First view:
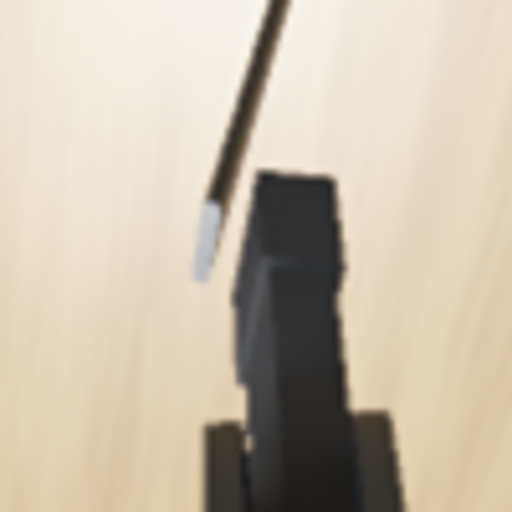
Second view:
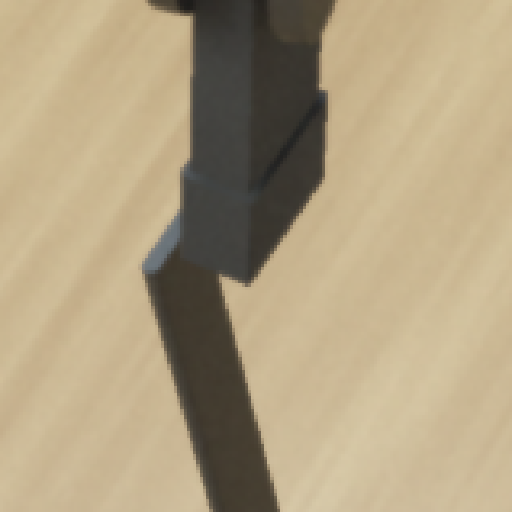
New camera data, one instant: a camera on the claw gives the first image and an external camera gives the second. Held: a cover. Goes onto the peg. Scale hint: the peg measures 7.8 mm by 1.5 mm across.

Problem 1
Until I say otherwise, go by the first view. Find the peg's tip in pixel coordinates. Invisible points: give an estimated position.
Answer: (205, 244)
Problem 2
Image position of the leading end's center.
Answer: (282, 236)
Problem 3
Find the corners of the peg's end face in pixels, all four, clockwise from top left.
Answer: (202, 201), (221, 206), (208, 284), (189, 280)
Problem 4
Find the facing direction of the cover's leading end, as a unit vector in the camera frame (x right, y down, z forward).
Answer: [-0.04, -0.71, 0.70]
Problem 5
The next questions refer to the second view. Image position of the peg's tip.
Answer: (171, 236)
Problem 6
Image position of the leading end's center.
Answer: (253, 218)
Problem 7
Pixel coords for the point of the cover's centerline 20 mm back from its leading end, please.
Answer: (258, 38)
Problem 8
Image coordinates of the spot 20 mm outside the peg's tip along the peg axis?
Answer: (117, 39)
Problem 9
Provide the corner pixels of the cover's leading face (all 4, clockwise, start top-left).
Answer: (256, 148), (326, 178), (249, 290), (177, 258)
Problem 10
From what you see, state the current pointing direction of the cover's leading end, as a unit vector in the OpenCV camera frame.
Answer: [-0.15, 0.57, 0.81]
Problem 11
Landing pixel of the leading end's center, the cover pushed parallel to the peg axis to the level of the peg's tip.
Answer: (255, 226)
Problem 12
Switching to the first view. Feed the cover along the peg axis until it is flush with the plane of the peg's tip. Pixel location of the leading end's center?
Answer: (284, 228)
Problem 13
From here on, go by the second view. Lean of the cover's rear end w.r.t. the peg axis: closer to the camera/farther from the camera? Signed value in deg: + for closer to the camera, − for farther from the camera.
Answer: 8
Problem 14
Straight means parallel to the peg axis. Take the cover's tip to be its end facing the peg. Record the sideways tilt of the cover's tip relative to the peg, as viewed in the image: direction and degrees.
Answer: Left, 9°
